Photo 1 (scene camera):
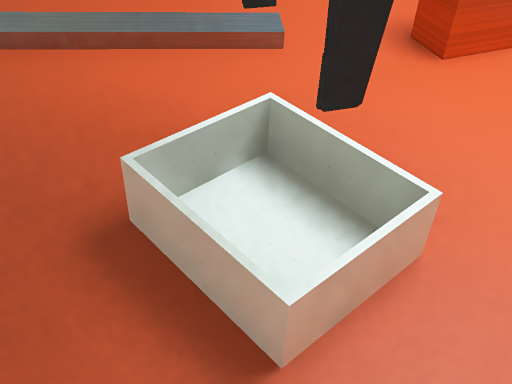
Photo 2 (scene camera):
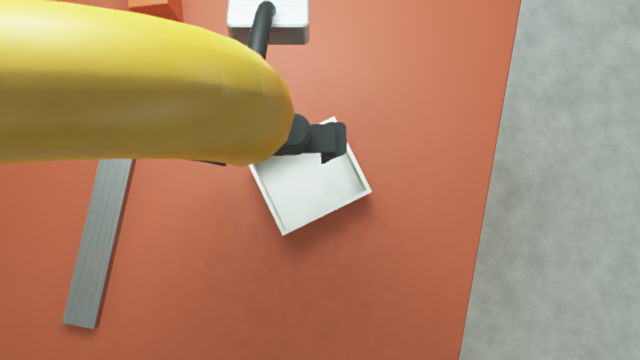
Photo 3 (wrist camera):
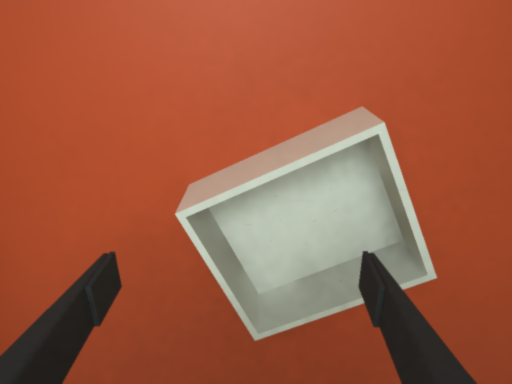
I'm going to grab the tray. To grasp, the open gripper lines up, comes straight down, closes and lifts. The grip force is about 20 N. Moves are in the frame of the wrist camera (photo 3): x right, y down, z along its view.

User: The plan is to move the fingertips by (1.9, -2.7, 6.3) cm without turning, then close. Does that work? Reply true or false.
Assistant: false

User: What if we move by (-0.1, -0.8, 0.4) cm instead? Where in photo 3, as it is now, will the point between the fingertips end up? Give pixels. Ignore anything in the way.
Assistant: (237, 247)

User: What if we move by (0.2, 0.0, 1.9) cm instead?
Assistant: (244, 259)

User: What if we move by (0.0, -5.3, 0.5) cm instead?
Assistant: (239, 140)

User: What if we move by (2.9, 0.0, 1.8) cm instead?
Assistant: (303, 260)

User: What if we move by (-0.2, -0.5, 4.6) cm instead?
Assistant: (238, 241)

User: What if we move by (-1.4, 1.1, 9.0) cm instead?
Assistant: (224, 256)

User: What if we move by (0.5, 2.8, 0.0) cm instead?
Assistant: (250, 337)
